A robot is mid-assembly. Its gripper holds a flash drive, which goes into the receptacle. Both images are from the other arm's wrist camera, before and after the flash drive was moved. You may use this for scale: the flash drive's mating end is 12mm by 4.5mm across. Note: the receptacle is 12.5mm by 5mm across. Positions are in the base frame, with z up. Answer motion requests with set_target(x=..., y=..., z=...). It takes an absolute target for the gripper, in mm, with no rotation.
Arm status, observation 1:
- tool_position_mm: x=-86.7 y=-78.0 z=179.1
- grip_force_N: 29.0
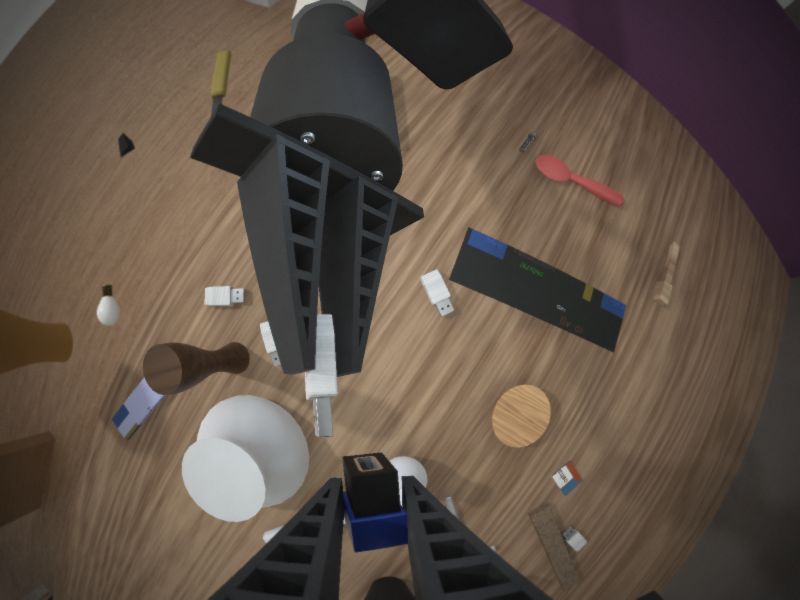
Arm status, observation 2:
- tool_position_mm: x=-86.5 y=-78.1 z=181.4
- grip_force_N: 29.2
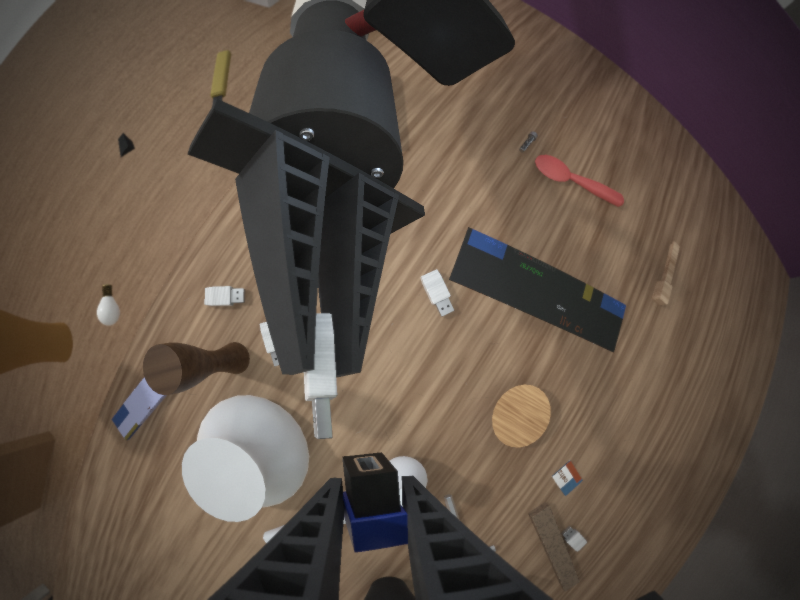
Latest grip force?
29.2 N

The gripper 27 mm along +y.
set_target(x=-86.5, y=-51.1, z=181.4)
